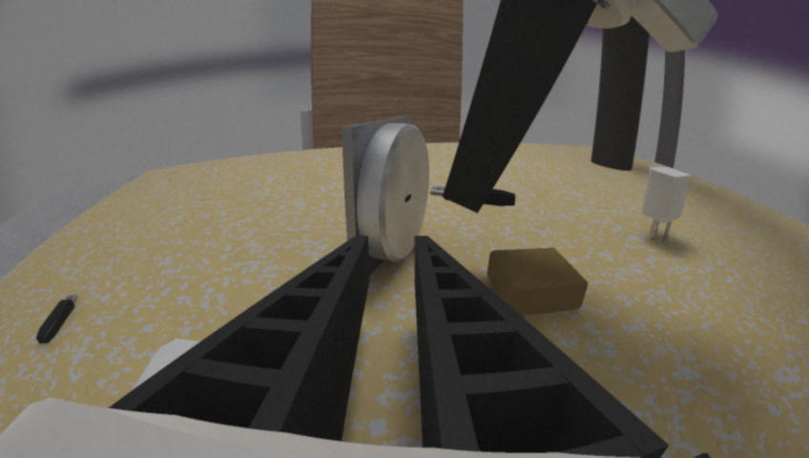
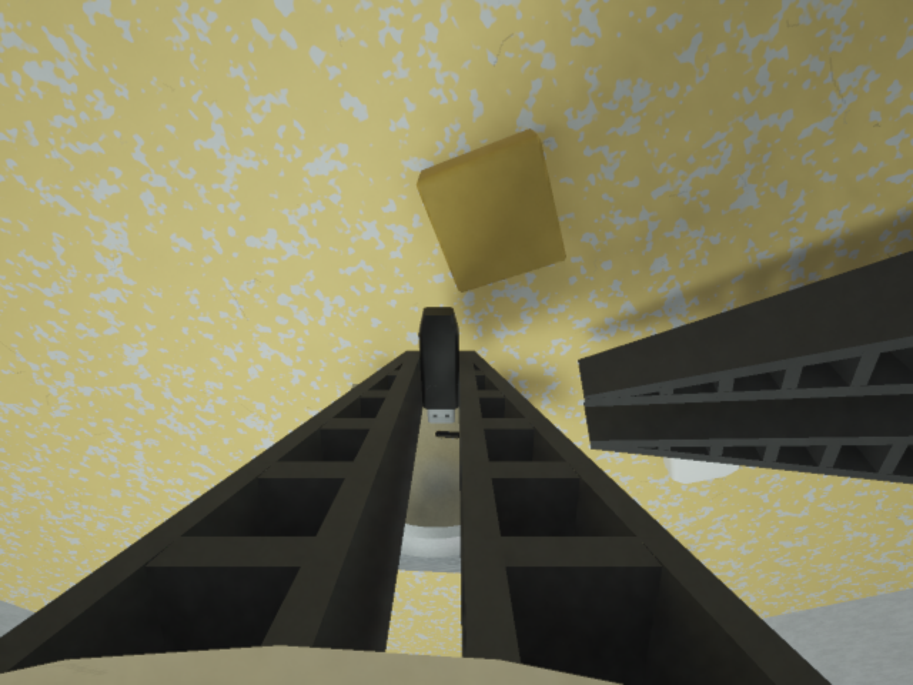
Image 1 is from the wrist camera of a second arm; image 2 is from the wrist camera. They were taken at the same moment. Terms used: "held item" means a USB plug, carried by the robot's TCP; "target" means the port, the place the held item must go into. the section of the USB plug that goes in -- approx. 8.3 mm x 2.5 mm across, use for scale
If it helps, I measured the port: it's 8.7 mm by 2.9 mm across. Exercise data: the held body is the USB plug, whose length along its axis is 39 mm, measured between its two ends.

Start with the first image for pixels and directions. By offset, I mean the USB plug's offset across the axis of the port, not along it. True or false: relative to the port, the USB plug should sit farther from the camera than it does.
False
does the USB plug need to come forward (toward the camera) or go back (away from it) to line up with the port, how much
forward, 1.2 mm
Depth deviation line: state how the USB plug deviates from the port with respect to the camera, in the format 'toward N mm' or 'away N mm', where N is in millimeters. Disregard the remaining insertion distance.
away 1.2 mm
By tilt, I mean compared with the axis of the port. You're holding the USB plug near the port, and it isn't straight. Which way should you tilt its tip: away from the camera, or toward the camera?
away
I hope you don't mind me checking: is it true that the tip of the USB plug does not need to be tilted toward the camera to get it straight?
Yes
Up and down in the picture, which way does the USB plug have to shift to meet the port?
Down
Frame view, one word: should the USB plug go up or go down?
down
